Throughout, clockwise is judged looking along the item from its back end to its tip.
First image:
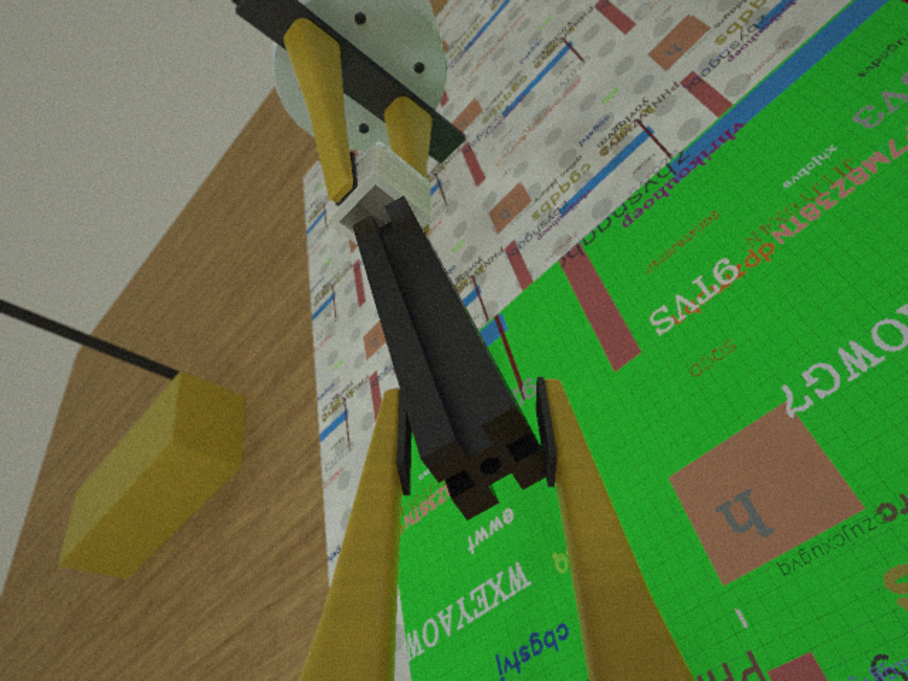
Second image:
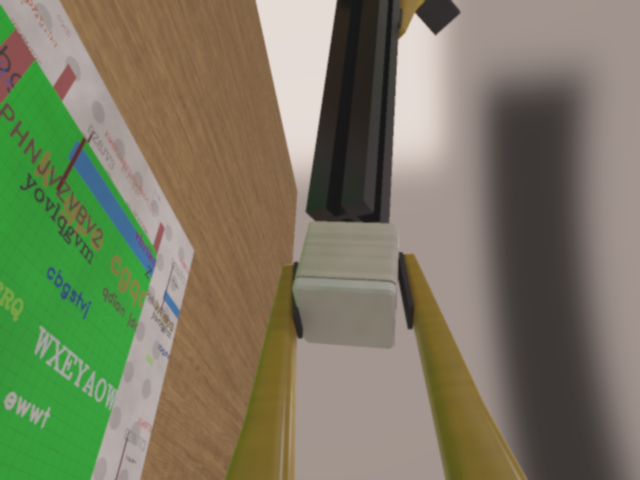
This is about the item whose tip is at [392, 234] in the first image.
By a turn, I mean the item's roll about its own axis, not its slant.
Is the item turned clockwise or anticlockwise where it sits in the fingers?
Anticlockwise
